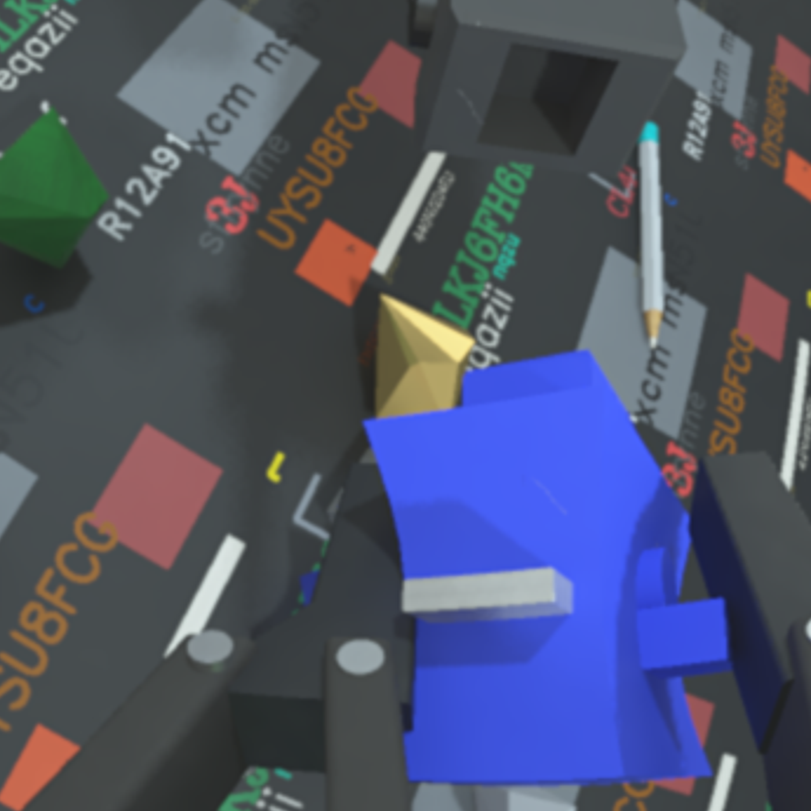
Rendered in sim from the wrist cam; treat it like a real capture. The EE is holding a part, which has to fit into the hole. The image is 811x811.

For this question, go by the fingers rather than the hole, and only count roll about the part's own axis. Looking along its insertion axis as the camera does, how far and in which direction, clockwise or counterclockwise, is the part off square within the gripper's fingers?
It's 23° counterclockwise off square in the fingers.
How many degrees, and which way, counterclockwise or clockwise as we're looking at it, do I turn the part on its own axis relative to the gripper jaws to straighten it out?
23 degrees clockwise
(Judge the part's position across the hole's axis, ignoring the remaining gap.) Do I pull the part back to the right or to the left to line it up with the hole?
right
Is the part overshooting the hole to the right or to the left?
left
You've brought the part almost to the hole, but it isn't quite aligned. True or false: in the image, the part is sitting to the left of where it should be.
True
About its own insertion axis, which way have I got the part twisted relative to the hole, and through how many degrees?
Counterclockwise, through 35 degrees.
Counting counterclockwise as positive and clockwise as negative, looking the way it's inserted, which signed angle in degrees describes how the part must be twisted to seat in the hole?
-35°
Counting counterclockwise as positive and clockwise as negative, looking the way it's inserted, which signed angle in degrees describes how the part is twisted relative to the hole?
35°
